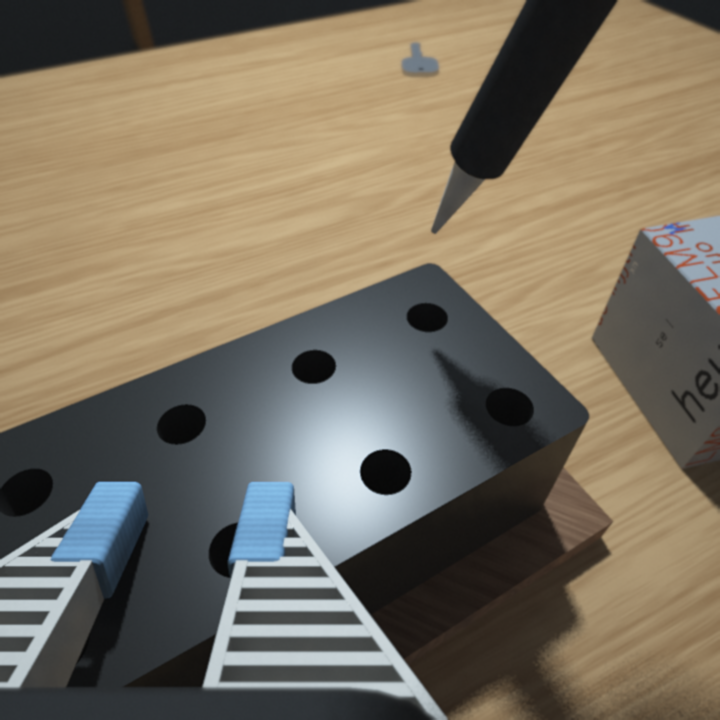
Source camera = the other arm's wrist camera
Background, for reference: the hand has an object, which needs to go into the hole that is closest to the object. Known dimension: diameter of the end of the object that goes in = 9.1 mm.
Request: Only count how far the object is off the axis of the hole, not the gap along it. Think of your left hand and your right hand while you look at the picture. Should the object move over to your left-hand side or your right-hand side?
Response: It should move over to the right-hand side.
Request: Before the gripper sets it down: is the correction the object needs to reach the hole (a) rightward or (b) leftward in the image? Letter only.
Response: a
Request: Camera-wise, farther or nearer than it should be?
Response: Farther
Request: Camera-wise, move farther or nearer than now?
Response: Nearer
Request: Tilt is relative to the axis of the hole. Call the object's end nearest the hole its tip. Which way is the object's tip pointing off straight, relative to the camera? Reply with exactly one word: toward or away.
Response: away
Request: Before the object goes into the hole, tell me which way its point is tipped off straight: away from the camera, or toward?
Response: Away
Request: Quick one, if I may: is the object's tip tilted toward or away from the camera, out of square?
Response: Away
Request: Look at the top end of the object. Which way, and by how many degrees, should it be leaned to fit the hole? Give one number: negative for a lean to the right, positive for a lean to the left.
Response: +18°
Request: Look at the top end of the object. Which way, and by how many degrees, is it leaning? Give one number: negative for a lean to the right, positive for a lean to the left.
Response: -18°
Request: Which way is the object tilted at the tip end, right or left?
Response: Left
